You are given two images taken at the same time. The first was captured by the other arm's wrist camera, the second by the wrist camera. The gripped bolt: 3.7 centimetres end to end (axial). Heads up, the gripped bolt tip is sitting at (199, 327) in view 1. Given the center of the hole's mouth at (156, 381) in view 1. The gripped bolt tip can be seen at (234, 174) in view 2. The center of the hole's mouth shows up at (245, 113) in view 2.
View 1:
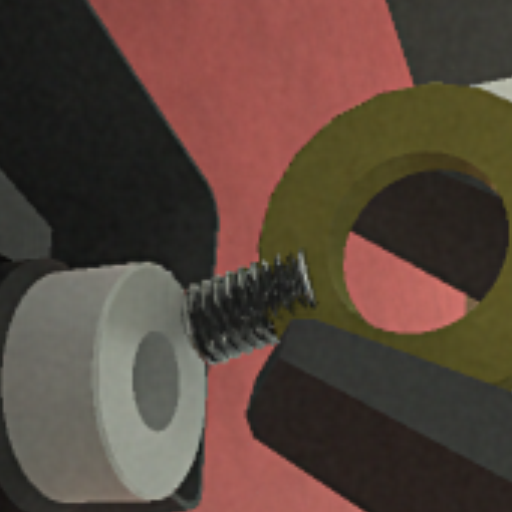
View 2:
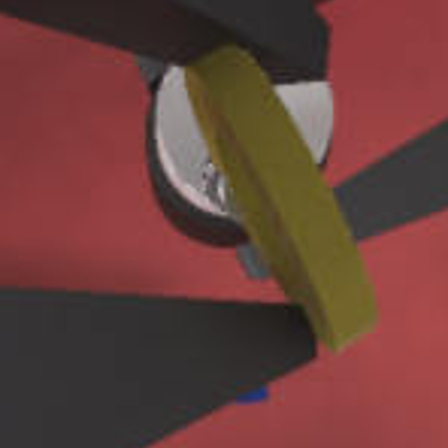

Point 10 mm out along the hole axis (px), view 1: (257, 375)
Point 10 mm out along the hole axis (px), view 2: (251, 95)
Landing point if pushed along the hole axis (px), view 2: (233, 176)
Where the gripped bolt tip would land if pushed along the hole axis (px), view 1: (182, 328)
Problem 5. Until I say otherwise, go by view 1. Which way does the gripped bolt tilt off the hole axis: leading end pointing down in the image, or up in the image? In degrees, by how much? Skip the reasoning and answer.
Down, 15°
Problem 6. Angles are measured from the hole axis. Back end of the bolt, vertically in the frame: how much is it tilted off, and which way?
15°, up
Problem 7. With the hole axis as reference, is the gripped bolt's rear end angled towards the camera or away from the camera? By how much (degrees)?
Away, 3°
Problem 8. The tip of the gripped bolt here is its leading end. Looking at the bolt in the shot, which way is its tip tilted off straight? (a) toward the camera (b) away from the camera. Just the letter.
a
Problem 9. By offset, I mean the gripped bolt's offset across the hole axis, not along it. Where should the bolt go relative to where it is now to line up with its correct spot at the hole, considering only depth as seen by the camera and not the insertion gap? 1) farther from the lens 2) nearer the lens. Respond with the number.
2
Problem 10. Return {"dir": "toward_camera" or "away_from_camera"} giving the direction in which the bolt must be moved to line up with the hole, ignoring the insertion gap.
{"dir": "toward_camera"}
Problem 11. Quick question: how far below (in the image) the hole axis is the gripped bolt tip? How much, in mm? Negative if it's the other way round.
-5
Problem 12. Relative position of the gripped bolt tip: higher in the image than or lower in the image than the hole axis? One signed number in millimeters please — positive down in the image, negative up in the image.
-5
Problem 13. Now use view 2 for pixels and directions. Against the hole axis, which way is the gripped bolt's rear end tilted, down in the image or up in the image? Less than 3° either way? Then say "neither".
Down
